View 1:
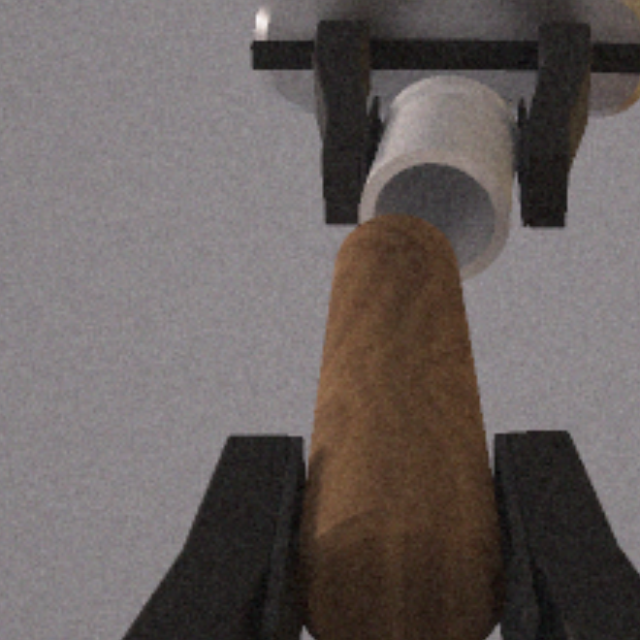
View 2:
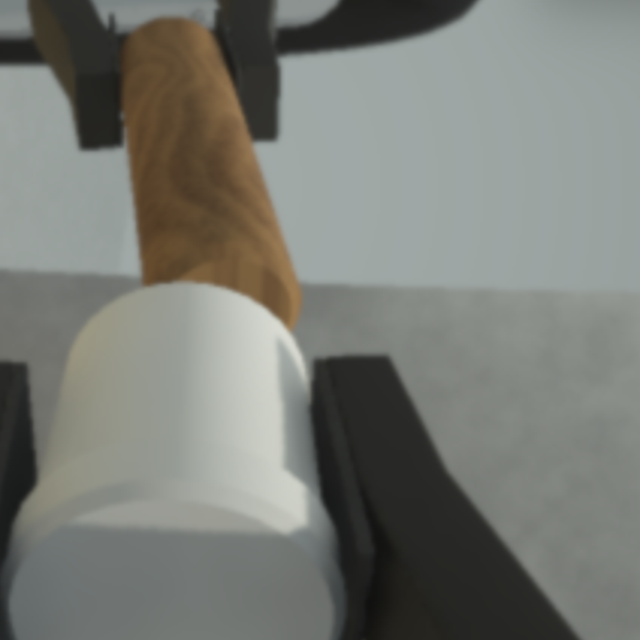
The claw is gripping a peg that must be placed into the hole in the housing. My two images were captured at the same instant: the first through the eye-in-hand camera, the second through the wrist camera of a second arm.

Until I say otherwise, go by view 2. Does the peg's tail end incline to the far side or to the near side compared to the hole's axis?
near side
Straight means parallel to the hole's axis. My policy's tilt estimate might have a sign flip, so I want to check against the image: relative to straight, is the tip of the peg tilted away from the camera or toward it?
The tip is tilted away from the camera.
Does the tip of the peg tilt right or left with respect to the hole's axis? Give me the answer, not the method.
right
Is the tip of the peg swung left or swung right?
It's swung right.
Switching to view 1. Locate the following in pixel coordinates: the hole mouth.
(434, 219)
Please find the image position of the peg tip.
(396, 269)
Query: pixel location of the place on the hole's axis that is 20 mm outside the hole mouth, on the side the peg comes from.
(425, 262)
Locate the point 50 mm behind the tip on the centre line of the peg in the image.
(397, 383)
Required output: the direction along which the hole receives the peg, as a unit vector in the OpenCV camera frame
[0.13, -0.51, 0.85]
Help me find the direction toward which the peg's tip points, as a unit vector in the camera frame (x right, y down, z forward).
[0.00, -0.39, 0.92]
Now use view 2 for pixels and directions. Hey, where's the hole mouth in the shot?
(185, 389)
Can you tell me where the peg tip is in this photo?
(225, 315)
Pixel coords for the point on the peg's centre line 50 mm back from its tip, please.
(193, 168)
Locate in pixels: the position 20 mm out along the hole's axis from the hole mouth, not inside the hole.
(189, 322)
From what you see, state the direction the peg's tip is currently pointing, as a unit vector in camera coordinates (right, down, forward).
[0.09, 0.49, -0.87]
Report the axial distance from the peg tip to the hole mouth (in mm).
22.8 mm
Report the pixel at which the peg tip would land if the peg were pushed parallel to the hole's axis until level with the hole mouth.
(226, 391)
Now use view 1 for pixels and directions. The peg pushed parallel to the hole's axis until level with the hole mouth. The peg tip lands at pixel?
(408, 219)
